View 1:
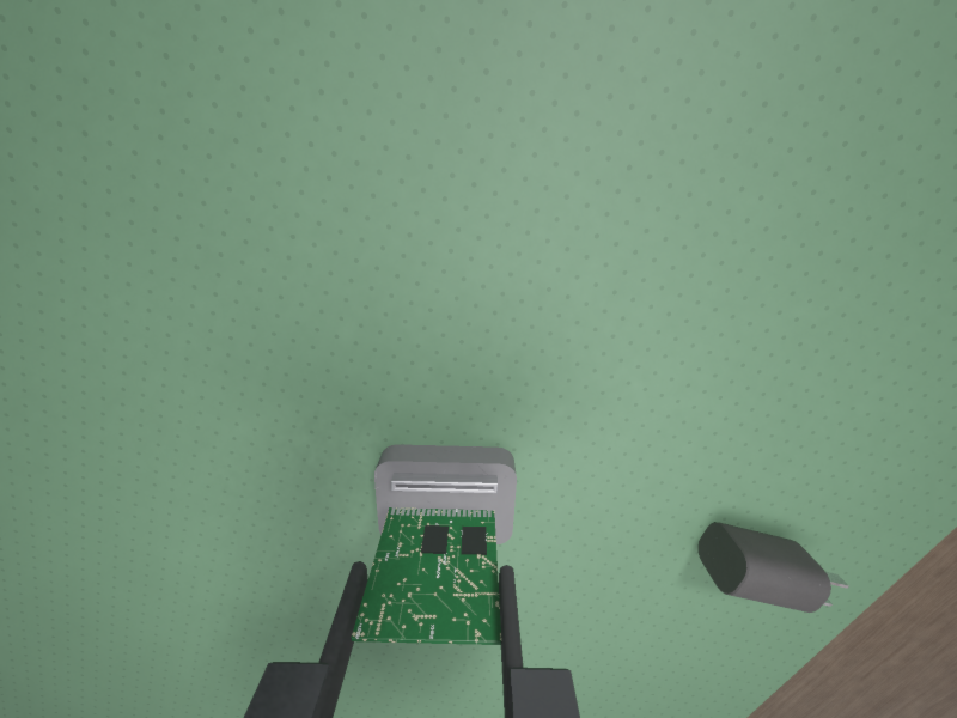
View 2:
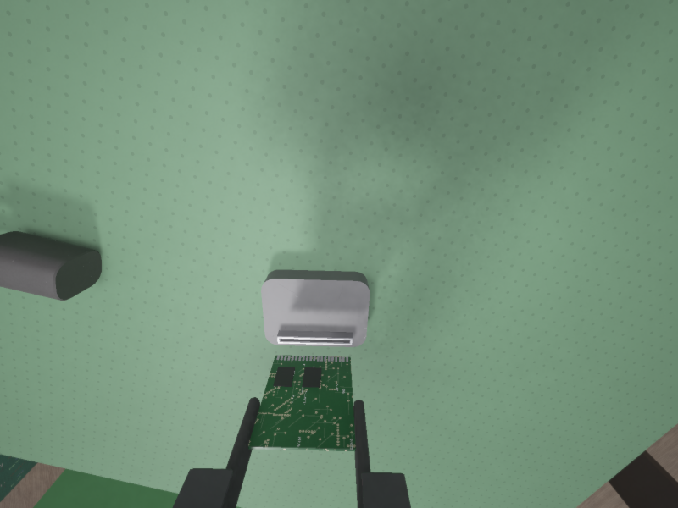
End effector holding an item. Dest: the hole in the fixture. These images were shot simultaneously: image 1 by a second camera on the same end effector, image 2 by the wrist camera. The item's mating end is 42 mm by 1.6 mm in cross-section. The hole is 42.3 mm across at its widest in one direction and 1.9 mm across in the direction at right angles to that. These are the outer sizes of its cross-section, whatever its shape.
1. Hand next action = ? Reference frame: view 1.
It's lined up and straight, so slide it straight in.
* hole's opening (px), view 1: (444, 487)
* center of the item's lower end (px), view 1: (441, 510)
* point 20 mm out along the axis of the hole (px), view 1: (440, 522)
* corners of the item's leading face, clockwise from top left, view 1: (389, 507), (493, 509), (493, 513), (389, 510)
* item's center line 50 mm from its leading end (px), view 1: (426, 638)
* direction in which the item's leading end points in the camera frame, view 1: [0.01, -0.38, 0.93]
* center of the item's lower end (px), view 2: (313, 356)
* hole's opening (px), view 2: (314, 341)
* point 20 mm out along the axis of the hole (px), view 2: (311, 365)
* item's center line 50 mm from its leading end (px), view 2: (302, 446)
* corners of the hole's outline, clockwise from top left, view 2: (279, 339), (349, 340), (349, 343), (279, 341)
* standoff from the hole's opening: 13.4 mm
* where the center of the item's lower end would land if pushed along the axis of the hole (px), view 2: (314, 341)
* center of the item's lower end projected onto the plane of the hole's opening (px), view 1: (444, 487)
